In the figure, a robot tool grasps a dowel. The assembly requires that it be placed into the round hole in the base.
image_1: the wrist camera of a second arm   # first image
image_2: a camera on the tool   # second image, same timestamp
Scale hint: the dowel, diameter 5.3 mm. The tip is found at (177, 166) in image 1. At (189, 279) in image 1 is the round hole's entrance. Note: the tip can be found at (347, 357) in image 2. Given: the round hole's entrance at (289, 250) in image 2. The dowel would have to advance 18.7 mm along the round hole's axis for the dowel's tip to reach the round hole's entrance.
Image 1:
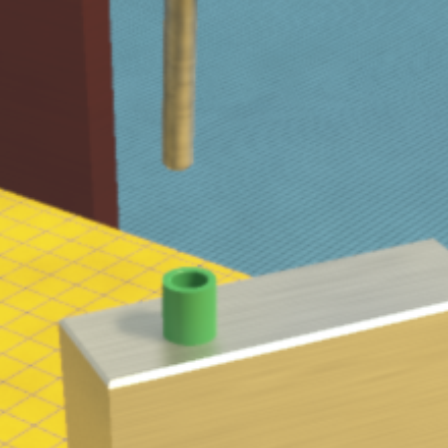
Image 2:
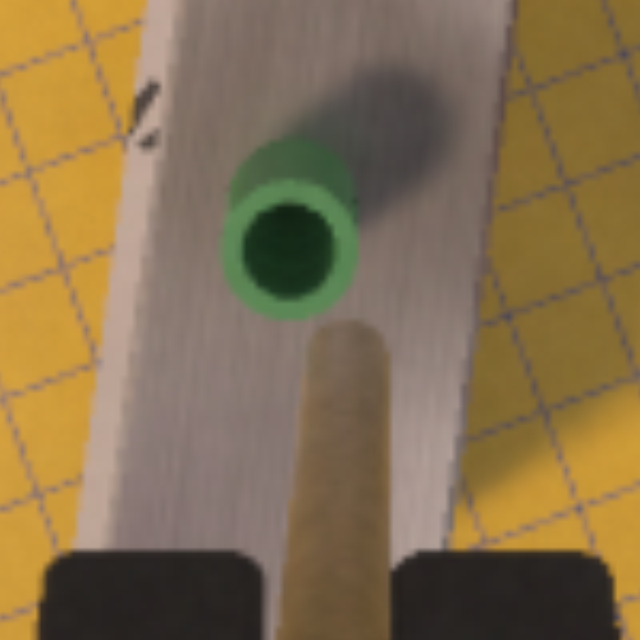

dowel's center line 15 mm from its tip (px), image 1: (179, 74)
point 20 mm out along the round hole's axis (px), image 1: (188, 166)
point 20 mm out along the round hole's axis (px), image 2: (283, 363)
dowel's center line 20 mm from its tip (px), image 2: (339, 518)
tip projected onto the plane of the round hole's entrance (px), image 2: (344, 253)
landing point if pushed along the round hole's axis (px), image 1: (178, 270)
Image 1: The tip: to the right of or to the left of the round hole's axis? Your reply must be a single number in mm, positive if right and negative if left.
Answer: -1.8
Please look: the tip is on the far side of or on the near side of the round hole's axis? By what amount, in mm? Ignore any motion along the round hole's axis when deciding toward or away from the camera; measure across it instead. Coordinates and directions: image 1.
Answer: 3.4 mm to the far side
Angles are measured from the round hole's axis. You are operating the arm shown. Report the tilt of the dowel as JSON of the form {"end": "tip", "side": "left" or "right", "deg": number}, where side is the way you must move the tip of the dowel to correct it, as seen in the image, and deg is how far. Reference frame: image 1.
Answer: {"end": "tip", "side": "right", "deg": 2}
